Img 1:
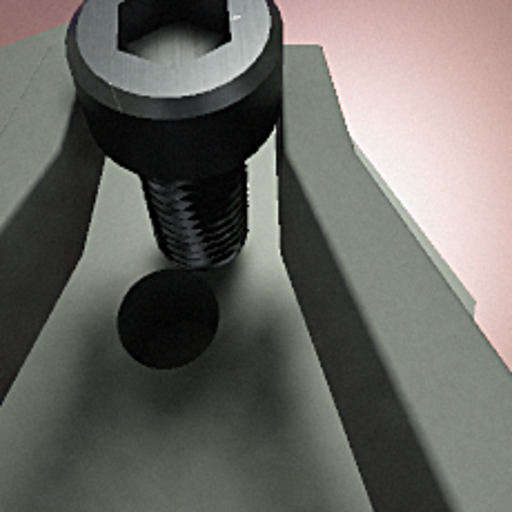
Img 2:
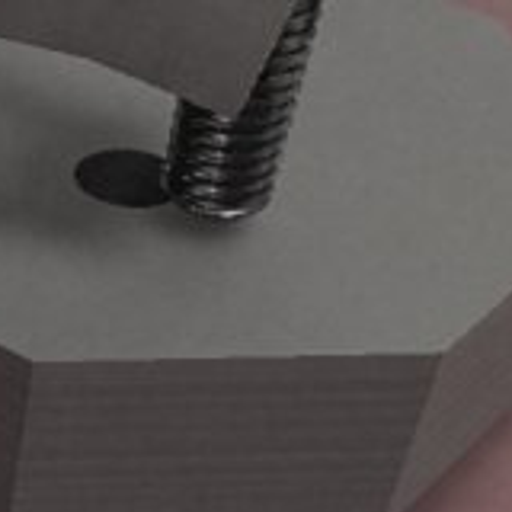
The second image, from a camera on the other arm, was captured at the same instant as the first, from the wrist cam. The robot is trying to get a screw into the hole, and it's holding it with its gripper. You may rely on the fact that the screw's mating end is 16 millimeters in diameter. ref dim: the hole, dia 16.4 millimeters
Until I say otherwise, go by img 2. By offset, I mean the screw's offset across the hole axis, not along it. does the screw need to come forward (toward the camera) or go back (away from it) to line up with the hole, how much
back, 7.4 mm
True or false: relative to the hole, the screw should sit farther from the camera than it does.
True
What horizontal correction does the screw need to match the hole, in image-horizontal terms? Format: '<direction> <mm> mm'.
left 12.1 mm
